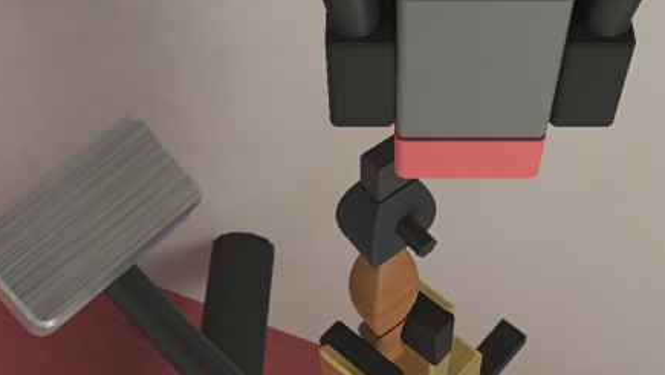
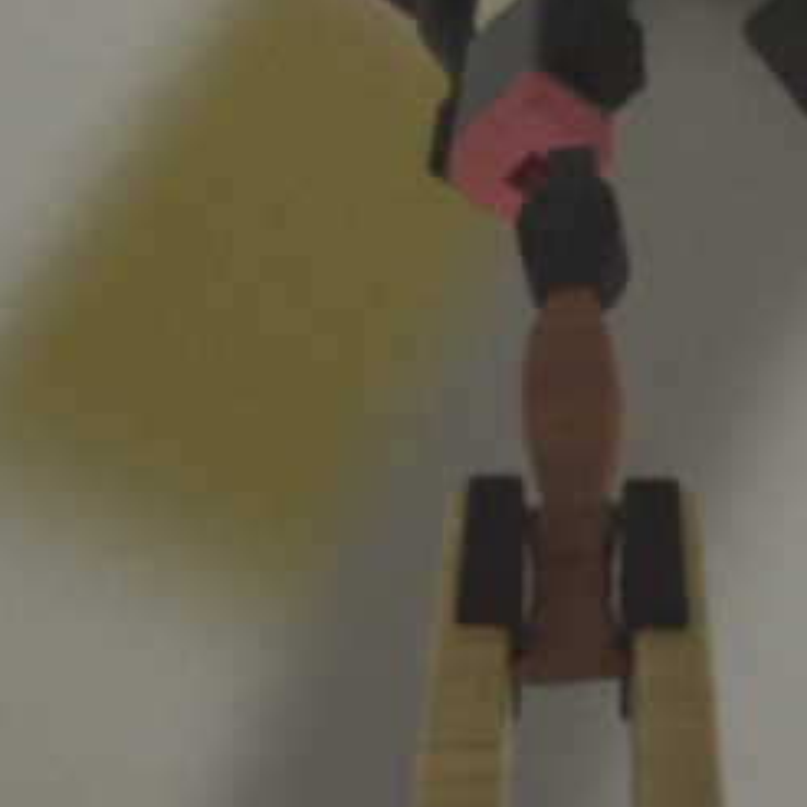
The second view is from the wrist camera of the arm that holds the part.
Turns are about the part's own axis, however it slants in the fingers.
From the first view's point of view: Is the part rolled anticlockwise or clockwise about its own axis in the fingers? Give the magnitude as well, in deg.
11 degrees clockwise
